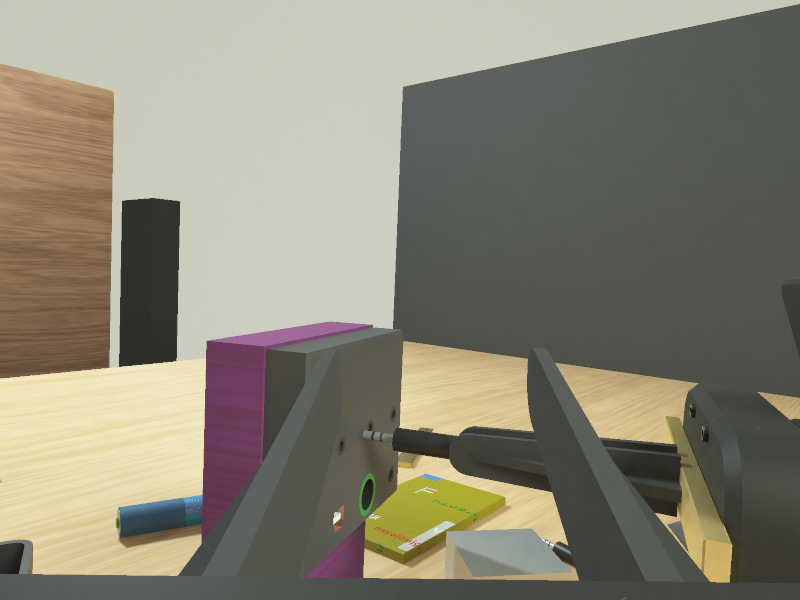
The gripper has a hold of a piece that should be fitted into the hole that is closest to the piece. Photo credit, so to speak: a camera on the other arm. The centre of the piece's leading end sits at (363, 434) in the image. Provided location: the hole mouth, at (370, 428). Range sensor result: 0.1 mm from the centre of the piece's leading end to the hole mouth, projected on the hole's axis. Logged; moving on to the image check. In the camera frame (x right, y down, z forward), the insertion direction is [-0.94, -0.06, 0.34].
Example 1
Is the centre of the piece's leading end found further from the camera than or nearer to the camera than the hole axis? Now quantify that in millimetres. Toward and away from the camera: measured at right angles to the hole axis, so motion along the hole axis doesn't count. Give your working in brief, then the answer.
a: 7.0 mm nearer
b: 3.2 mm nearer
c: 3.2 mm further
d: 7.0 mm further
Tip at (363, 434), hole at (370, 428)
Gap along the axis ≈ 0.1 mm
Pushed straight in, it lands at (362, 434)
Its miss has a component of 6.4 px nearer to the camera
Scale that way ≈ 0.91 px/mm
Offset = 6.4 / 0.91 = 7.0 mm
Final answer: a
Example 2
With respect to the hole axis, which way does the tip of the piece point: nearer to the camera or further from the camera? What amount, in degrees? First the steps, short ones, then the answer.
If it were straight, the piece would be seen about 68° from end-on
It's seen about 68° from end-on
Its tail end leans 68 - 68 = 0°
Final answer: 0 degrees
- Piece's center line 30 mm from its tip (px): (435, 445)
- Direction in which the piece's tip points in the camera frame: [-0.94, -0.06, 0.34]
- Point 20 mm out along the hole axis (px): (416, 435)
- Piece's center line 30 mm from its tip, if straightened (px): (435, 445)
